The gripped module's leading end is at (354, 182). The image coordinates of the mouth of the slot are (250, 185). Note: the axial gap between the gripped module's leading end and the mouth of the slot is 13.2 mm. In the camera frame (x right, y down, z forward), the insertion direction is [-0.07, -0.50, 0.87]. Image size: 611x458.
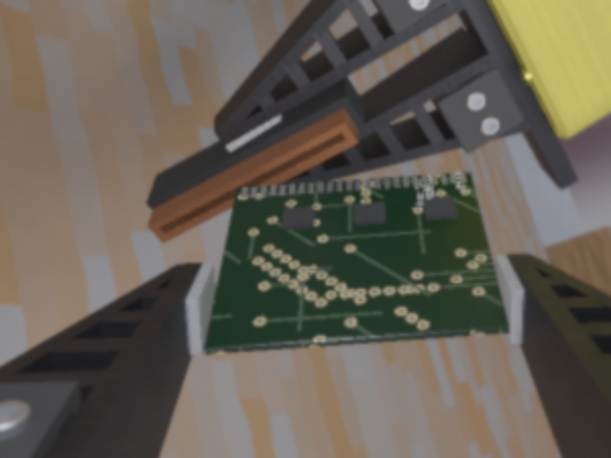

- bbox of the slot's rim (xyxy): [160, 134, 344, 234]
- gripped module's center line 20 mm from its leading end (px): (355, 242)
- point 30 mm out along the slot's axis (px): (236, 269)
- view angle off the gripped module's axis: 35°
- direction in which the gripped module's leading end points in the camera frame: [-0.05, -0.53, 0.85]
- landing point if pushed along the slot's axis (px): (352, 150)

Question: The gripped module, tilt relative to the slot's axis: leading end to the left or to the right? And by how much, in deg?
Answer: 1° right

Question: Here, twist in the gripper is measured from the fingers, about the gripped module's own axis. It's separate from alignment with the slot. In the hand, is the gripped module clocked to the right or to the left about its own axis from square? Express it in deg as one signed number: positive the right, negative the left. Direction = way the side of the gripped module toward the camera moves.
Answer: -3

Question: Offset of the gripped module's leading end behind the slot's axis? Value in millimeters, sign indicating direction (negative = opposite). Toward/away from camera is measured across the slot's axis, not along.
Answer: -11

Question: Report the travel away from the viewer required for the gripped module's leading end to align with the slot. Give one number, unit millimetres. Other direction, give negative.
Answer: +11

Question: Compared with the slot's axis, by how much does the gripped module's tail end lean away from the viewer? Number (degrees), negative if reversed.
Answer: +2

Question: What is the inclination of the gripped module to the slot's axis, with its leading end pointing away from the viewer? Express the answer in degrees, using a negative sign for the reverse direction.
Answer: -2

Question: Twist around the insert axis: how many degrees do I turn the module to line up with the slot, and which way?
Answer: 26°, counterclockwise
